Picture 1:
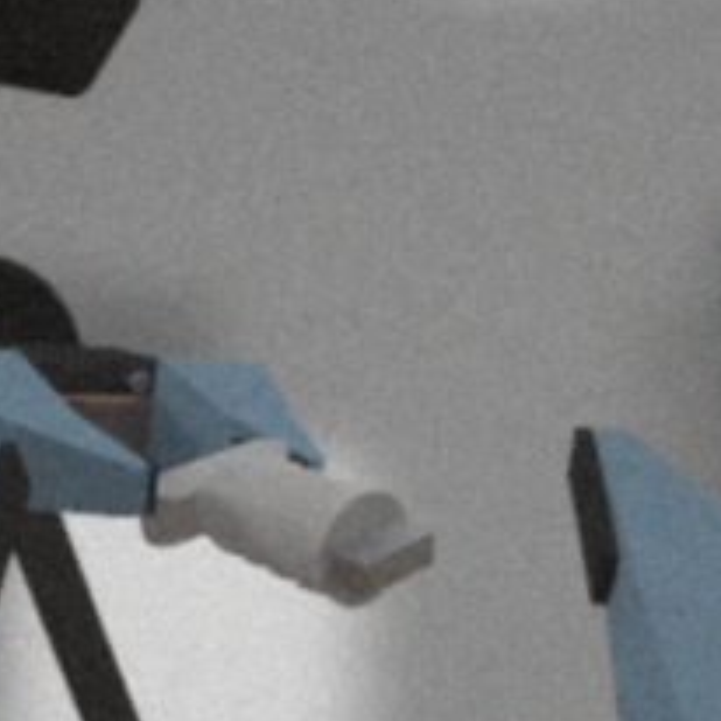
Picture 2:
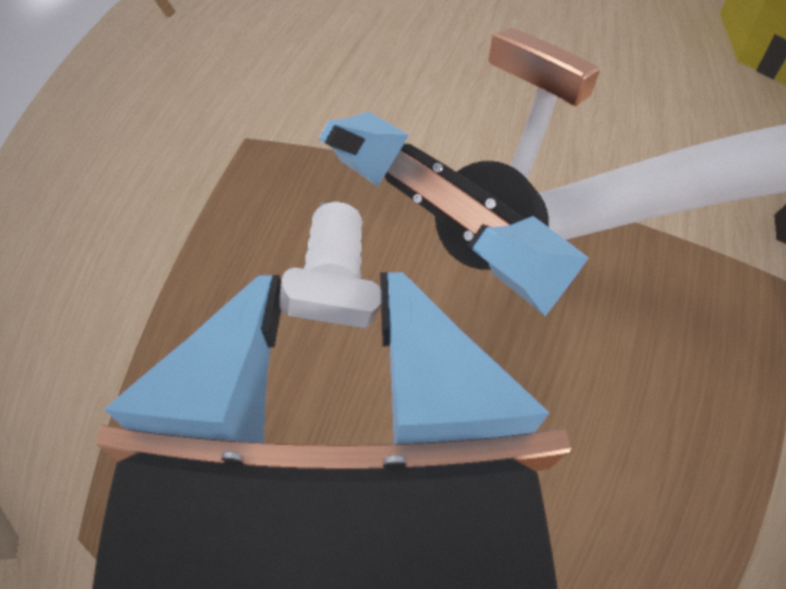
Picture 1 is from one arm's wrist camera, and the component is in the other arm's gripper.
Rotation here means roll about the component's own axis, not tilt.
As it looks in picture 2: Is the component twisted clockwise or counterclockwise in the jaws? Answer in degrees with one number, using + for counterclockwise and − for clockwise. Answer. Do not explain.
-16
